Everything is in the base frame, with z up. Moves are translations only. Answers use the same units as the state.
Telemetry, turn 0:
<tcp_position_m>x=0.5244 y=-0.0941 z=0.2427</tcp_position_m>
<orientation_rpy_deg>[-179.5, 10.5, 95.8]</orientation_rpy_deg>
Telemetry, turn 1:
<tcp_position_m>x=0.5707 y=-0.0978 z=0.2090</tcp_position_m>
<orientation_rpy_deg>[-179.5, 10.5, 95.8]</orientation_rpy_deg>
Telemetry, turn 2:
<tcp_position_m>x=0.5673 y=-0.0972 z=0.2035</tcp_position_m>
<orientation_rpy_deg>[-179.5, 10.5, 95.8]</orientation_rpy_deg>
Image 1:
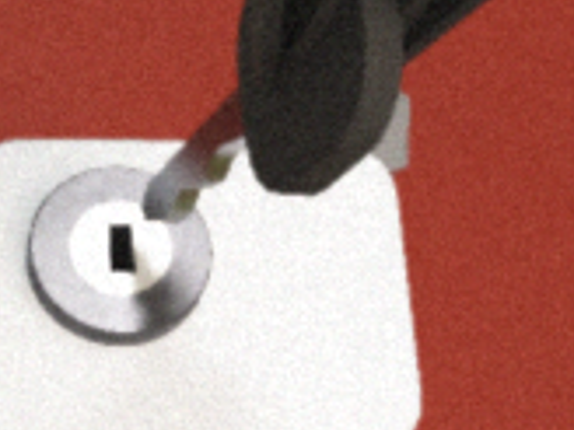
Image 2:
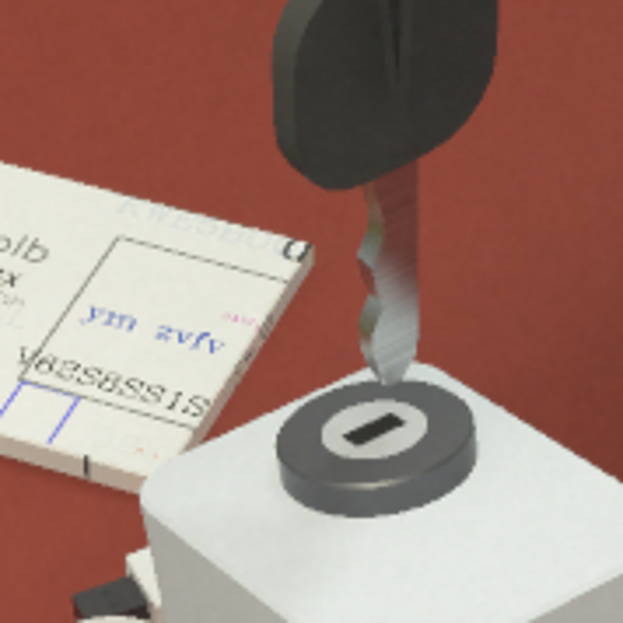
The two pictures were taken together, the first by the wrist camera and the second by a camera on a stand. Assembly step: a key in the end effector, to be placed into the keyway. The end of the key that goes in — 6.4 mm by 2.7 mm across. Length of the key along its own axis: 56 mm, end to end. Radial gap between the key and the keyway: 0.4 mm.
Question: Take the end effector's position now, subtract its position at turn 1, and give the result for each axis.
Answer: x=-0.0034 y=0.0006 z=-0.0055
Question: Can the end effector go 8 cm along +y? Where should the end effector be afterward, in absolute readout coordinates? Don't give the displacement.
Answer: x=0.5673 y=-0.0172 z=0.2035
